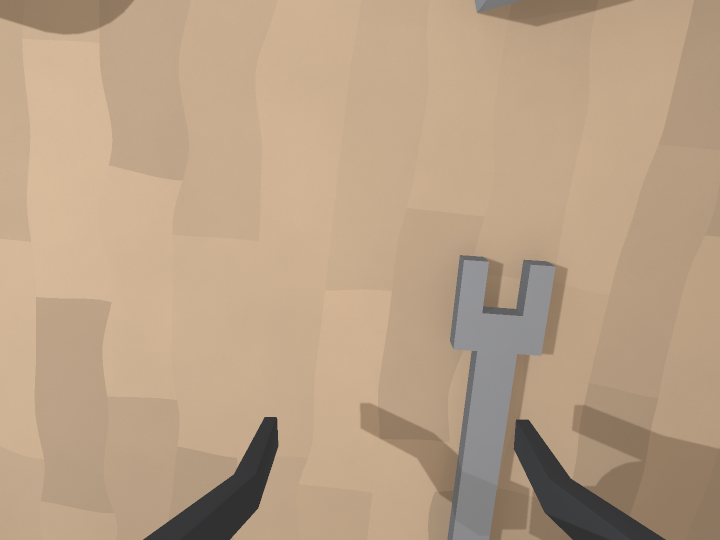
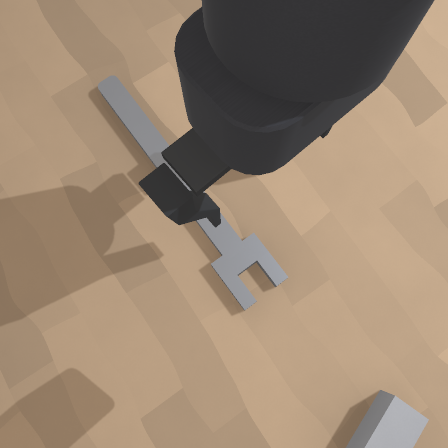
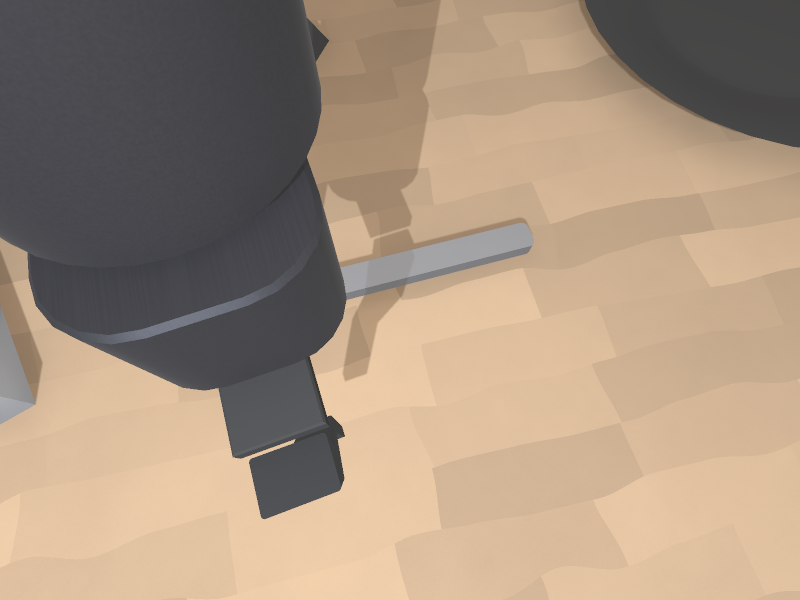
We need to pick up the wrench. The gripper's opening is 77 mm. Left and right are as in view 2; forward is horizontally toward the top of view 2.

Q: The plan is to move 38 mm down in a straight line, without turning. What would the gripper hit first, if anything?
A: The wrench
